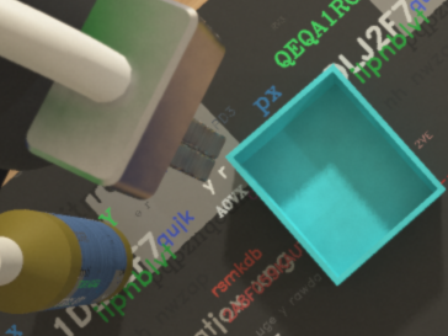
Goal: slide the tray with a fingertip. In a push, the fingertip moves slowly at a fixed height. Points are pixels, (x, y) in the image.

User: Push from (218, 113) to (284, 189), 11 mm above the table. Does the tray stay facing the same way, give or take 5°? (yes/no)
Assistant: no
